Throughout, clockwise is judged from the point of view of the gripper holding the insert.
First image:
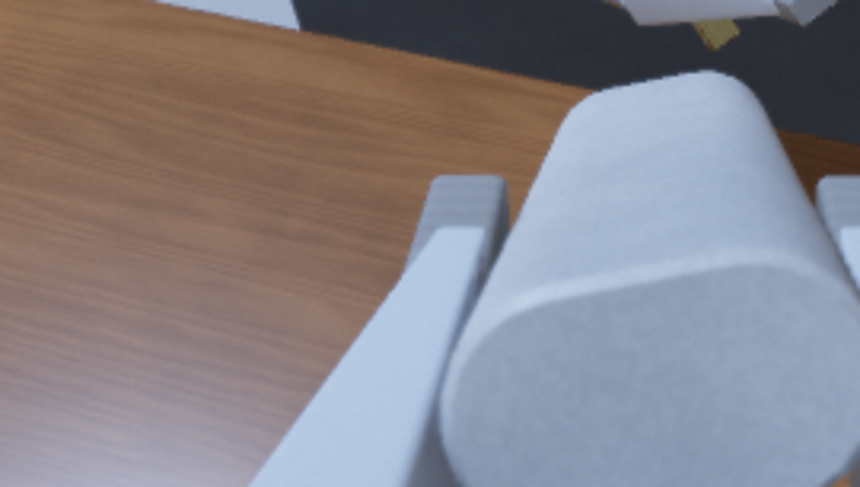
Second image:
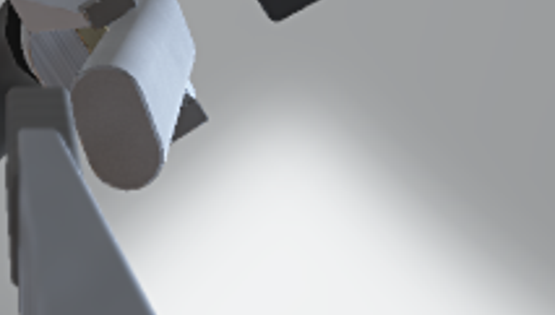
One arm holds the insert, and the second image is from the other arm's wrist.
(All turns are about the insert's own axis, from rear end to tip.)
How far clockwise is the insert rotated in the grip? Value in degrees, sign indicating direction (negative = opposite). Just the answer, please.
-11

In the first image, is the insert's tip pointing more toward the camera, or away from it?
Away
